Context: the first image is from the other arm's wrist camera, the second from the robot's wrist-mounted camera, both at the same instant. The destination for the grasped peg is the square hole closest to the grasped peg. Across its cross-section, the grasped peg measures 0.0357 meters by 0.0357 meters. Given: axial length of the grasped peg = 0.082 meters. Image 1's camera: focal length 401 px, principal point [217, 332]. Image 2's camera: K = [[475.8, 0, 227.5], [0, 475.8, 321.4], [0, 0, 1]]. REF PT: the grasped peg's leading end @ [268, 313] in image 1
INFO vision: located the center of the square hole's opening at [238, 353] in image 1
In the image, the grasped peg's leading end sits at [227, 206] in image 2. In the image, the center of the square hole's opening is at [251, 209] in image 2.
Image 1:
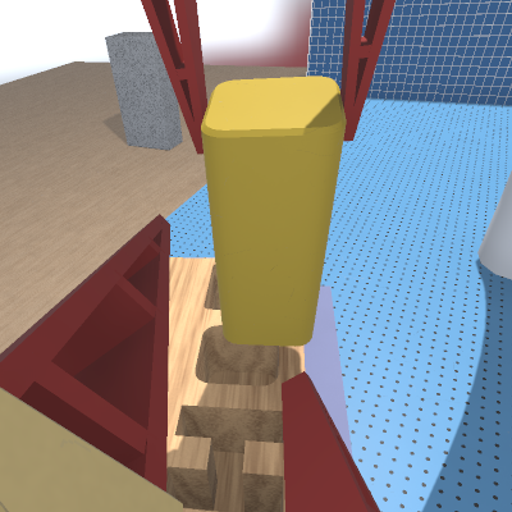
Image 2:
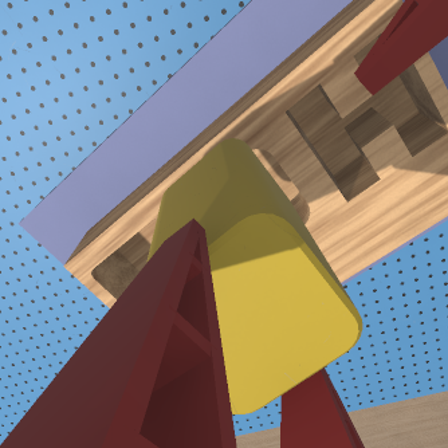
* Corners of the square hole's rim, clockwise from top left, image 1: [204, 324], [279, 327], [278, 387], [192, 382]
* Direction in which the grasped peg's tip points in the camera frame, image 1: [0.08, 0.64, 0.76]
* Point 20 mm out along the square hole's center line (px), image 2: [252, 229]
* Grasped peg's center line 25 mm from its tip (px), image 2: [232, 230]
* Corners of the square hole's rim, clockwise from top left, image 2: [185, 201], [261, 140], [317, 216], [243, 268]
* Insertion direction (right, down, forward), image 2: [0.03, -0.56, 0.83]
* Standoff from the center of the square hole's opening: 24.0 mm
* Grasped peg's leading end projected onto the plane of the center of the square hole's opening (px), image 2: [229, 184]
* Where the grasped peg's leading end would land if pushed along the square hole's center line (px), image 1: [267, 353]
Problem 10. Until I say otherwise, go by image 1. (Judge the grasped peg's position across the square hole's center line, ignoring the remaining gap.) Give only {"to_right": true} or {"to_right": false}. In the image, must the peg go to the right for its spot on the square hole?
{"to_right": false}
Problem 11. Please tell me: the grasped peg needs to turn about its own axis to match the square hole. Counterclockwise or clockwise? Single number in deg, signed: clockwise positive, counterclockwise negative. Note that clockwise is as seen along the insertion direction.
0
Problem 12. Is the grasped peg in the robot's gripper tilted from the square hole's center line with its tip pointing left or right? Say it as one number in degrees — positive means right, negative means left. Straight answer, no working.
0
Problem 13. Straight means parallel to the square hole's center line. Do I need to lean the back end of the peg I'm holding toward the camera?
No.
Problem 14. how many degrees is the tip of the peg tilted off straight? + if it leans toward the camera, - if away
-6°
